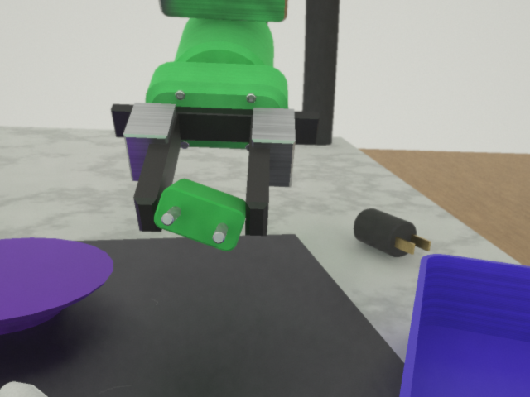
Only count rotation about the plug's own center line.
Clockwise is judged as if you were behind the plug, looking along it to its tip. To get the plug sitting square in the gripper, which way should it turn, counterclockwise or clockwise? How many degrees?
Clockwise, 18°
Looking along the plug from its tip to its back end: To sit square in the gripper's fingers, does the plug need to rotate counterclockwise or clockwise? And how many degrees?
Counterclockwise, 18°
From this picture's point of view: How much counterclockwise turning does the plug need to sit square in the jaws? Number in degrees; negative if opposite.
18
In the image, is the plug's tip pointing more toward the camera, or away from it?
Toward
